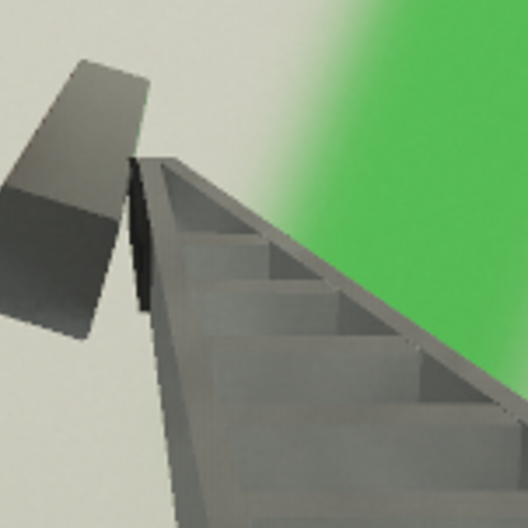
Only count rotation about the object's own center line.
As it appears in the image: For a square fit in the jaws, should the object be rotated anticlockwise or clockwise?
Anticlockwise

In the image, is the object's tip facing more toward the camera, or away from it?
Away

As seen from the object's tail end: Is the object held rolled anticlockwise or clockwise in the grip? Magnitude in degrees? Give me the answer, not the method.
16° clockwise

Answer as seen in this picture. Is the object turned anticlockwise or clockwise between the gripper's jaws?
Clockwise
